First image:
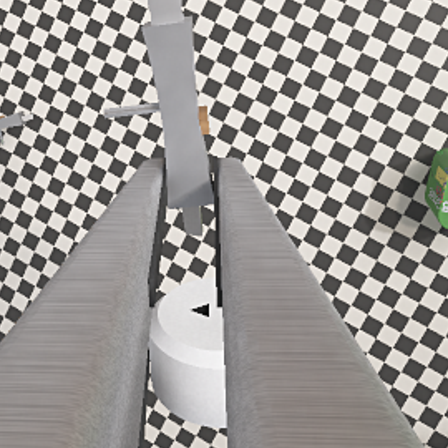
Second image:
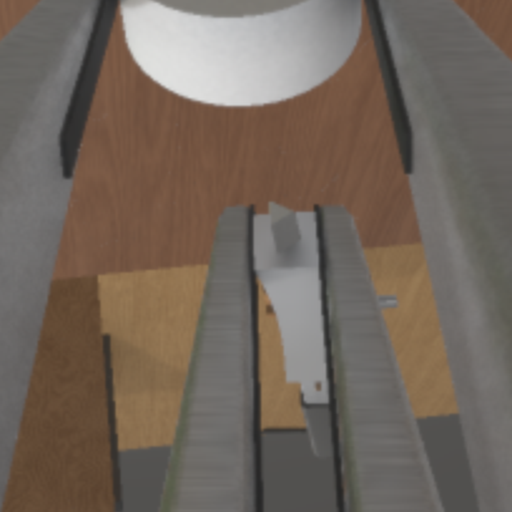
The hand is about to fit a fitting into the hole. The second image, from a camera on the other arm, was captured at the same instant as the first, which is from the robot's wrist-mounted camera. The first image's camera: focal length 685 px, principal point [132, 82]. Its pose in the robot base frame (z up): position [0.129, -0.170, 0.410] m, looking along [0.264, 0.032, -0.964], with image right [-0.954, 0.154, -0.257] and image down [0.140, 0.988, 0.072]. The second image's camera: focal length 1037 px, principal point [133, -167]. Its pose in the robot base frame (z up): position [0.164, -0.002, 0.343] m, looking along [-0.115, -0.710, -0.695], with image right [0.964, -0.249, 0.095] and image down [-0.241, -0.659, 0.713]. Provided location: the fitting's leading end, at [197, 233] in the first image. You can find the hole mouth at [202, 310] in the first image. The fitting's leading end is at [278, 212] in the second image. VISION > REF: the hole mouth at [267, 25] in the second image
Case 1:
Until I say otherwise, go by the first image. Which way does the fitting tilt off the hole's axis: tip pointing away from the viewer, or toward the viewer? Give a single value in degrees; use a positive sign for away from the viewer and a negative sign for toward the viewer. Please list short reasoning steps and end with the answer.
If it were straight, the fitting would be seen about 61° from end-on
It's seen about 66° from end-on
Its tail end leans 66 - 61 = 5° away from the viewer, so its tip points toward the viewer
Answer: -5
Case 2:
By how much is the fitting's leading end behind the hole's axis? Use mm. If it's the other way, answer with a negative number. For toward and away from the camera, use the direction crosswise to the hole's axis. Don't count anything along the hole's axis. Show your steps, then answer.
The first image: tip at [197, 233], hole at [202, 310]
The second image: tip at [278, 212], hole at [267, 25]
Let g be the gap along the axis, d the offset away from the first image's camera, and s the offset to the right in the first image
s ≈ -0.3 mm
In the first image it looks 13.6 mm out along the axis: 0.82 g + 0.57 d = 13.6
In the second image it looks 24.1 mm out along the axis: 0.72 g - 0.7 d - 0.03 s = 24.1
Solving: g = 23.6 mm, d = -10.1 mm
Answer: -10.1
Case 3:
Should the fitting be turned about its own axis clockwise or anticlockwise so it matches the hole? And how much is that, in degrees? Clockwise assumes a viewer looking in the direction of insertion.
Unclear from this view: somewhere between 16 deg clockwise and 12 deg anticlockwise. A closer look or another angle would help.
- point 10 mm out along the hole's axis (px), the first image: [200, 268]
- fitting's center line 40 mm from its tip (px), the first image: [167, 21]
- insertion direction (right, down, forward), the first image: [0.06, 0.96, 0.28]
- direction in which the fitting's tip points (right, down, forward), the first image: [0.15, 0.97, 0.19]
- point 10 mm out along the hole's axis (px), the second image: [270, 80]
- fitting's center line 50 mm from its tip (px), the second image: [319, 383]
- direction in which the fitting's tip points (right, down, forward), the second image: [-0.22, -0.77, -0.60]
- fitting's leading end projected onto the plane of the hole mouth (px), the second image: [269, 86]
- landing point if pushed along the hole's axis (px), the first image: [201, 341]
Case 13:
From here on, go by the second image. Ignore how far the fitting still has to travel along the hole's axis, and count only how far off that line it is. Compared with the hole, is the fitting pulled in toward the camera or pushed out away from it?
Pulled in
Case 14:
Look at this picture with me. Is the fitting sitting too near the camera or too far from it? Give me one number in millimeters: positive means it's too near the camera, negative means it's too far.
+10.2 mm
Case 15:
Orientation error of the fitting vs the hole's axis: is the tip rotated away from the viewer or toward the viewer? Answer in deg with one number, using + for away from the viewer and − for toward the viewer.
-5
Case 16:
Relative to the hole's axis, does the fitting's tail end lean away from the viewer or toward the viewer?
away
